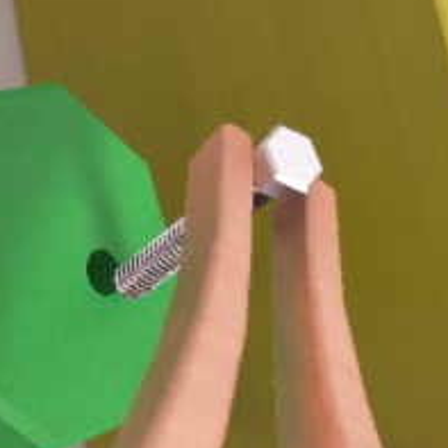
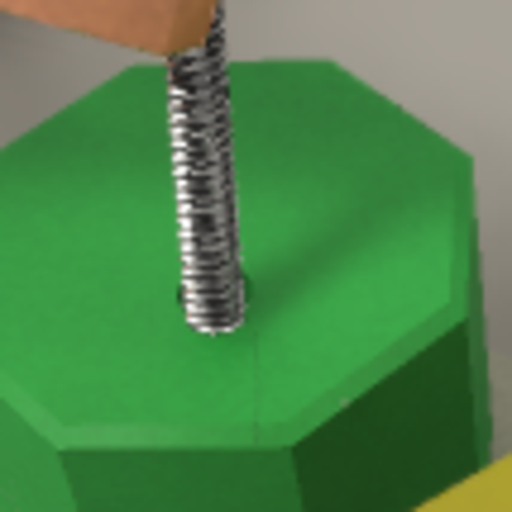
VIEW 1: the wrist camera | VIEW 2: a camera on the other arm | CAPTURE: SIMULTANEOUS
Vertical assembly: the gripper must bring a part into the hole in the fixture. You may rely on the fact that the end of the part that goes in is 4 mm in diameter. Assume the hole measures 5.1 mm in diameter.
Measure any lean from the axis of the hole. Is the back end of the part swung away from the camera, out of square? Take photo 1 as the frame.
No

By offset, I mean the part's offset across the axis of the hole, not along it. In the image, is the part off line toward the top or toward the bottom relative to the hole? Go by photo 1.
Toward the bottom

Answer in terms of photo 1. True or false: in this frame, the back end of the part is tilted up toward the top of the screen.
True

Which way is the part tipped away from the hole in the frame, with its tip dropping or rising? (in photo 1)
dropping

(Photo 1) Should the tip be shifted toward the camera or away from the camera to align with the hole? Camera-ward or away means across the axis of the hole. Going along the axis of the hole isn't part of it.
toward

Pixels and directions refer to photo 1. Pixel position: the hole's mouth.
[103, 272]

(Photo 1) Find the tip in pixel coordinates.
[128, 283]

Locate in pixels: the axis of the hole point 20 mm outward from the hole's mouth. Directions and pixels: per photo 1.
[247, 229]

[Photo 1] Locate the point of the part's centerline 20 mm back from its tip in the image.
[231, 204]

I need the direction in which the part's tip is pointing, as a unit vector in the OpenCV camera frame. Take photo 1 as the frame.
[-0.54, 0.56, 0.63]

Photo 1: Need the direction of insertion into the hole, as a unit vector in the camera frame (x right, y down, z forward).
[-0.75, 0.36, 0.56]

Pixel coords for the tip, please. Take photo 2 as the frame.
[216, 321]

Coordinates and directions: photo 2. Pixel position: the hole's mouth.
[214, 292]

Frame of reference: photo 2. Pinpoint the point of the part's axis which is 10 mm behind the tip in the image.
[205, 188]

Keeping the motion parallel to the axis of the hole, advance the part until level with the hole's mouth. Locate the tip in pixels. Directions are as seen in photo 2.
[217, 328]

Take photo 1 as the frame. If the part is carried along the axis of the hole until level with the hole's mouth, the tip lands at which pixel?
[124, 285]
